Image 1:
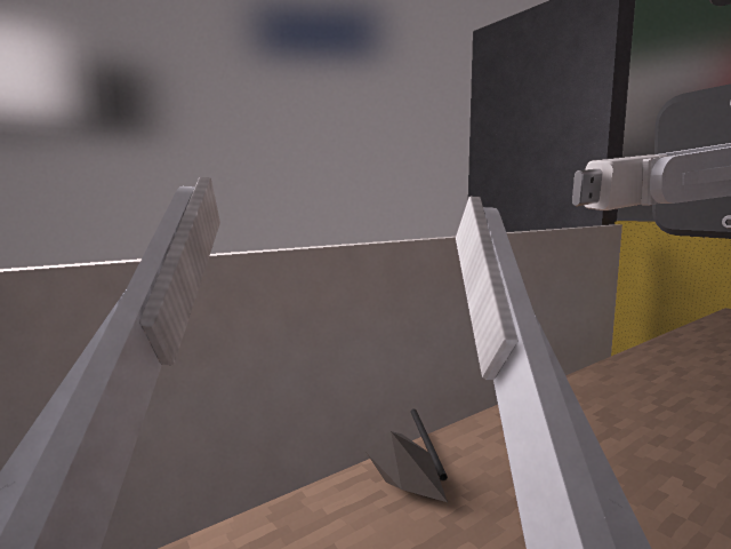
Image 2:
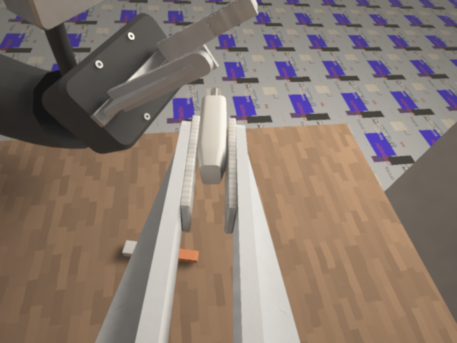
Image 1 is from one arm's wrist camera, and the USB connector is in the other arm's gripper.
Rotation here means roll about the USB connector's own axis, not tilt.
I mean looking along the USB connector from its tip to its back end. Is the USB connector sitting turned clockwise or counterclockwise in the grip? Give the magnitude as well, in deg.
clockwise, 6.4°
